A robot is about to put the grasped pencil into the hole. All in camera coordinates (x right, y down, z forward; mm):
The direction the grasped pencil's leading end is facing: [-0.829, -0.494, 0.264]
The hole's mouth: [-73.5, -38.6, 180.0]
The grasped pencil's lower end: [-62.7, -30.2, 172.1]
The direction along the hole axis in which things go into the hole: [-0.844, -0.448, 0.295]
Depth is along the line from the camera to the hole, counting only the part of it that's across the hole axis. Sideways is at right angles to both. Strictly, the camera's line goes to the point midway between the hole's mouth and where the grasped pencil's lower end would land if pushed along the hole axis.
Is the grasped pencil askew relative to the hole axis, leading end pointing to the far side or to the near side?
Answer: Near side
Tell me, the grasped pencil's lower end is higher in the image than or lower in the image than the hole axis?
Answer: Lower
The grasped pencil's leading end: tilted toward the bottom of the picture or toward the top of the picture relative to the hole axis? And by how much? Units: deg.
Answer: Up, 3 degrees
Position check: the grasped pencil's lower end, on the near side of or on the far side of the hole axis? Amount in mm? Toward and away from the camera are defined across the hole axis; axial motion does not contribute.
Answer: Near side, 3.6 mm
